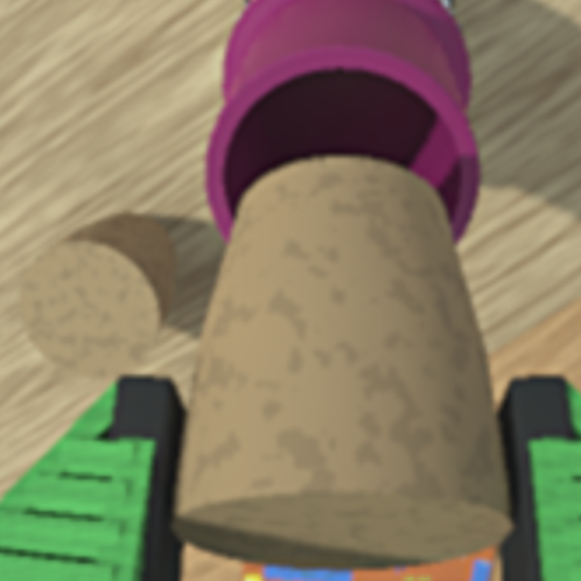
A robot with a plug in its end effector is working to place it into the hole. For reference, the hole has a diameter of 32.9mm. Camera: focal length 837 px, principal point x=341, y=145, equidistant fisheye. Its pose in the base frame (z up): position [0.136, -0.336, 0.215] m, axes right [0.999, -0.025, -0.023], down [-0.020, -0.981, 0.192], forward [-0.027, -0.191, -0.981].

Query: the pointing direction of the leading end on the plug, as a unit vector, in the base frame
[0.00, 0.62, -0.78]
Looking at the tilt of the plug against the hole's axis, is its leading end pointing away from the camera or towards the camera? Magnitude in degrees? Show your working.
If it were straight, the plug would be seen about 27° from end-on
It's seen about 55° from end-on
Its back end leans 55 - 27 = 28° away from the camera, so its leading end points towards the camera
Answer: Towards, 28°
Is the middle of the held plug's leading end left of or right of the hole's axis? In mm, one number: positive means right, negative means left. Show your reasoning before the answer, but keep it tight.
Leading end at x=341, y=223, hole at x=342, y=183
Gap along the axis ≈ 12.2 mm
Pushed straight in, it lands at x=343, y=183
Its miss has a component of 1.5 px right
Scale that way ≈ 7.32 px/mm
Offset = 1.5 / 7.32 = 0.2 mm
Answer: 0.2
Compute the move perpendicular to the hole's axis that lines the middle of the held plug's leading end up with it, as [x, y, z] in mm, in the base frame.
[-0.2, 0.1, 0.0]
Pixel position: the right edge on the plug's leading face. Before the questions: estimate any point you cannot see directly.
x=444, y=224
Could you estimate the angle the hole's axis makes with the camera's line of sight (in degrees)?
24°
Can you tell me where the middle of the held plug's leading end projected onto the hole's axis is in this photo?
x=340, y=223
